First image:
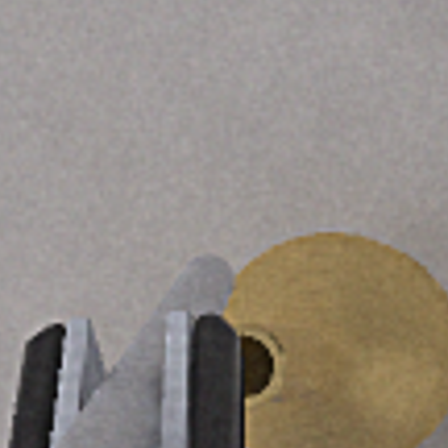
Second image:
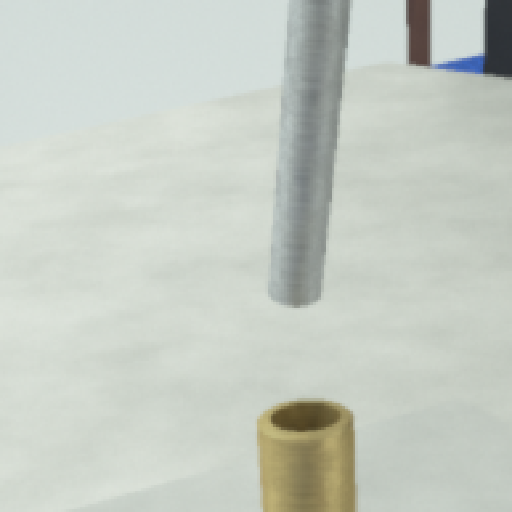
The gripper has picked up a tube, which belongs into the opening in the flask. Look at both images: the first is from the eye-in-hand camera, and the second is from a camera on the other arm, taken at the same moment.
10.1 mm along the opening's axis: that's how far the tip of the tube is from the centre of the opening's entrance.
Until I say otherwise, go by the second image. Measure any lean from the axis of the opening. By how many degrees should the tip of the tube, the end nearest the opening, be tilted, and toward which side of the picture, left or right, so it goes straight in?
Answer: 7° to the right
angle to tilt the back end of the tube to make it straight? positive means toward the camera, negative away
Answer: -12°
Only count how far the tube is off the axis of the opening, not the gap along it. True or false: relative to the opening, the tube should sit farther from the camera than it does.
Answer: False
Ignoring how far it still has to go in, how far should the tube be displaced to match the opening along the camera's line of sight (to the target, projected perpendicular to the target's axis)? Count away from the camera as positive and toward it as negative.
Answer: -9.6 mm
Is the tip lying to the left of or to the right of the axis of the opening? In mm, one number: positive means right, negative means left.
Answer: -0.5
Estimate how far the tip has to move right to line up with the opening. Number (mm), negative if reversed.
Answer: 0.5
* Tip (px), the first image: (208, 280)
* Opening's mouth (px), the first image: (242, 366)
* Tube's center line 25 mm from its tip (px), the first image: (182, 325)
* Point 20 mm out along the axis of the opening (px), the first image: (199, 371)
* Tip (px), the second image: (294, 293)
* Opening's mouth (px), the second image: (305, 416)
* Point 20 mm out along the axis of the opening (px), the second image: (296, 225)
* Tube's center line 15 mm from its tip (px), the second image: (306, 159)
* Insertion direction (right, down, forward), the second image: [0.11, 0.87, 0.48]
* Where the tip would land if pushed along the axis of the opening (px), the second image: (298, 381)
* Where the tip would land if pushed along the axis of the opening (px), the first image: (229, 283)
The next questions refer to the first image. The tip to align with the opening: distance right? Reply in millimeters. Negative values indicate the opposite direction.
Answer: 1.5
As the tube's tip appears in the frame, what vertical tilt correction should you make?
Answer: Tip tilted down
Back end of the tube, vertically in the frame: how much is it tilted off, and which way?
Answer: 11°, down
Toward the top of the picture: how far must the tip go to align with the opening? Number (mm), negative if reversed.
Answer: -9.5
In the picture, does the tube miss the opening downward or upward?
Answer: It misses upward in the picture.
